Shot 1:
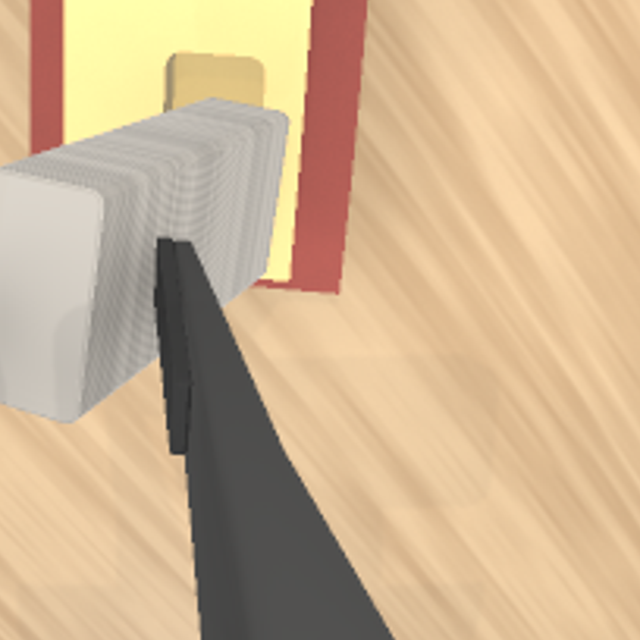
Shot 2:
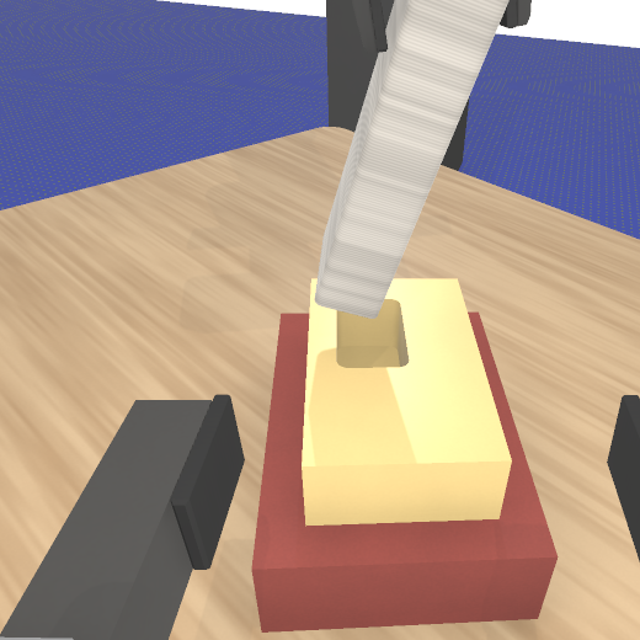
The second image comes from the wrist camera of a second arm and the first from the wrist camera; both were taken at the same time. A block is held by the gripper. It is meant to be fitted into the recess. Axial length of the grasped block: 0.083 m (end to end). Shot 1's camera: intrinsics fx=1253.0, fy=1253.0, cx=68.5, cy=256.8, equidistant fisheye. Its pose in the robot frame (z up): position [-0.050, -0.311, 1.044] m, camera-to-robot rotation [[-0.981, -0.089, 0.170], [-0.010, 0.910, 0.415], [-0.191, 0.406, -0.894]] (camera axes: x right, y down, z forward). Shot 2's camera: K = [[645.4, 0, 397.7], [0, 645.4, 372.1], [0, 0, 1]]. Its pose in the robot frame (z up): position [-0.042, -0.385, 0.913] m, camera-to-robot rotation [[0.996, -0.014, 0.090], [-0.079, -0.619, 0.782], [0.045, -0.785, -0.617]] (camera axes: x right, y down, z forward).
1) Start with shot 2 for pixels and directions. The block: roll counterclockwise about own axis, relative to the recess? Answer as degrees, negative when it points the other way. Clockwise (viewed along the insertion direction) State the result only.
-3
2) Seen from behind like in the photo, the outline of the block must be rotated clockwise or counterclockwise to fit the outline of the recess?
counterclockwise
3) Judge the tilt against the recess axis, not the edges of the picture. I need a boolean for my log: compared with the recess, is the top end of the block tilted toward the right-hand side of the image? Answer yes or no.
yes
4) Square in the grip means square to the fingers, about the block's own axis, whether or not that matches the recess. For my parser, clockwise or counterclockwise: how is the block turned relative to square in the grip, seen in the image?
clockwise
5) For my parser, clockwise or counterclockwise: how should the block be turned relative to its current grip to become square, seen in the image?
counterclockwise
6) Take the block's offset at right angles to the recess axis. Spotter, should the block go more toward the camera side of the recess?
Yes
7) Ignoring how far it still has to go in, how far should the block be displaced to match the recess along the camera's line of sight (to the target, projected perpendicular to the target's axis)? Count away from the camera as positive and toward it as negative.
-3.6 mm
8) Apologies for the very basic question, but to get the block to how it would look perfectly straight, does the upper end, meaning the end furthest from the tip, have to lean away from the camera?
Yes
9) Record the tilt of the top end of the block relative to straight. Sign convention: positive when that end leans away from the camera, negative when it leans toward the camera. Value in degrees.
-8°
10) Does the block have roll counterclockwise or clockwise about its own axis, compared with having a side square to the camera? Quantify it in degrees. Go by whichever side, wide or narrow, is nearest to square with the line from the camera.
9 degrees counterclockwise
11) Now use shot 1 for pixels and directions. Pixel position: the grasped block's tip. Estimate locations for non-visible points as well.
[236, 187]
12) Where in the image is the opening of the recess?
[211, 138]
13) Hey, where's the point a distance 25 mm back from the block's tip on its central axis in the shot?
[189, 213]
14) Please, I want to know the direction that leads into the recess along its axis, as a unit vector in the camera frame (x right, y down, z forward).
[0.19, -0.41, 0.89]
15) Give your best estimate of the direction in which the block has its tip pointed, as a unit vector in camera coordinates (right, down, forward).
[0.44, -0.23, 0.87]
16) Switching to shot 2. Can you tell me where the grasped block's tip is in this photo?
[348, 275]
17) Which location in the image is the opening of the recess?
[370, 330]
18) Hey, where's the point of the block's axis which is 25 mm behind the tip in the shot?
[375, 200]
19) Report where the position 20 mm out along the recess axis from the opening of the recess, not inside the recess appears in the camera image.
[372, 270]
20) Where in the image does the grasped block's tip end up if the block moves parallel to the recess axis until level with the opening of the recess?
[348, 323]
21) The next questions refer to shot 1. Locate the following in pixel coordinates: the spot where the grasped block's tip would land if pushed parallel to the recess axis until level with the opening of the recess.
[241, 159]
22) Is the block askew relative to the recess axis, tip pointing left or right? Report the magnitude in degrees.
17 degrees right
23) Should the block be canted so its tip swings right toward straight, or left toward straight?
Left
